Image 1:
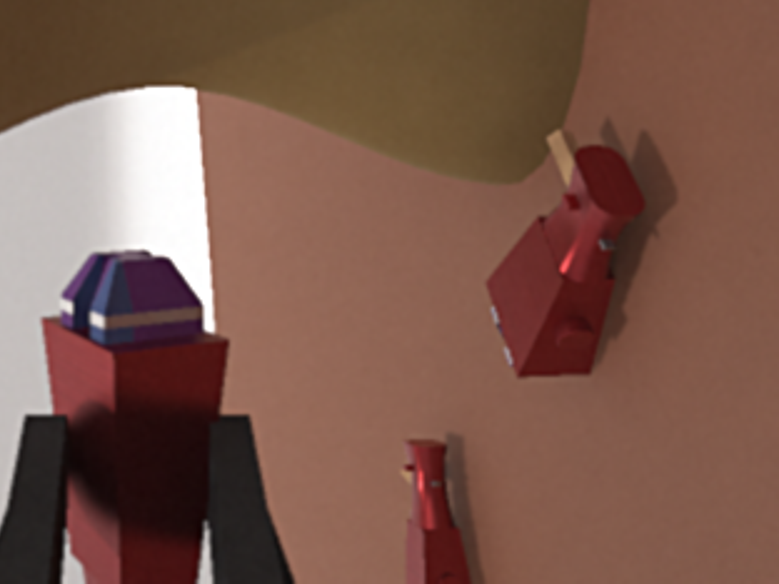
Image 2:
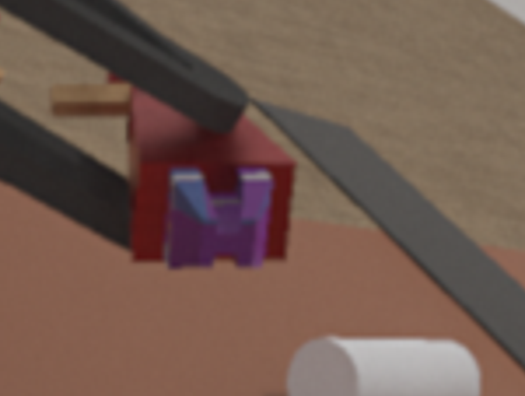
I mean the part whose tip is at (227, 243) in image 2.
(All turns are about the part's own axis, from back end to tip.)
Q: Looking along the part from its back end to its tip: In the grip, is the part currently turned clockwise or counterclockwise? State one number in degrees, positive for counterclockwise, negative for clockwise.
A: -26
